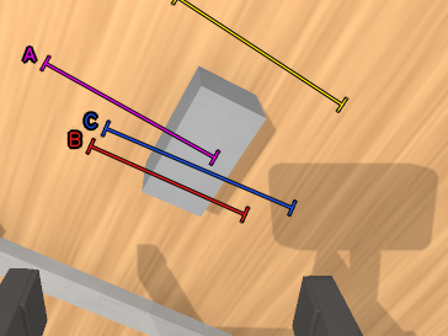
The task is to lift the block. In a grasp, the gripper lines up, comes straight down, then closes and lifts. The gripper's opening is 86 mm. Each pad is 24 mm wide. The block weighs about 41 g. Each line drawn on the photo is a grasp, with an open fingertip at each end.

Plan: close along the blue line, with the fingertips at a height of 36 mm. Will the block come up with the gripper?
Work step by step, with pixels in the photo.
Open fingertips: (105, 128) and (292, 208)
Way in: clear.
Between the pads: nothing. They close 9 mm short of it.
Answer: No
